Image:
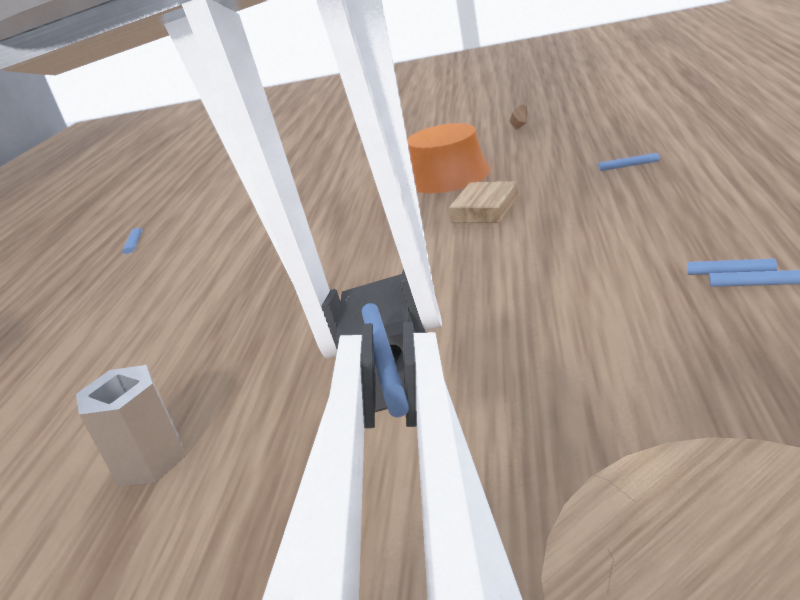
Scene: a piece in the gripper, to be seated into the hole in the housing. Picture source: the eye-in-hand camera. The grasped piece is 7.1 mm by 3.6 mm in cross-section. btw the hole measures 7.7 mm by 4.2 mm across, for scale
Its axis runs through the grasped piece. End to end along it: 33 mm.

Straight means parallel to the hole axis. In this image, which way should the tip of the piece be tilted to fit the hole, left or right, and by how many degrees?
Right, 8 degrees
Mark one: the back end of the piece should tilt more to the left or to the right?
left
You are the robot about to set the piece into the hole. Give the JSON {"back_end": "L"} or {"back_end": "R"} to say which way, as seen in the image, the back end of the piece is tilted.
{"back_end": "R"}
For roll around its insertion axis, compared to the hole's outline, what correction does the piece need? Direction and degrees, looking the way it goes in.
Counterclockwise 4°
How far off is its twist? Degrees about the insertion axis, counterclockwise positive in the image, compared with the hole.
-4
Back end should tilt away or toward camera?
away
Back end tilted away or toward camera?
toward
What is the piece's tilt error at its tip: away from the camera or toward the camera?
The tip is off by 2° away from the camera.
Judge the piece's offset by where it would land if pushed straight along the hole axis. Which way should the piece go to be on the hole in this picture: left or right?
right
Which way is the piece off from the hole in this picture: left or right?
left
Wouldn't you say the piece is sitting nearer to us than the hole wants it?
Yes
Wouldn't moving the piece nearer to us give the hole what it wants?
No
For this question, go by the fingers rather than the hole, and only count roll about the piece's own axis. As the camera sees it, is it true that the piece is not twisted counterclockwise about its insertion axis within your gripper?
No
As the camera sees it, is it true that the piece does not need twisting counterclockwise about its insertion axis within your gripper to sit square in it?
Yes
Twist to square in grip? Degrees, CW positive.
+13°
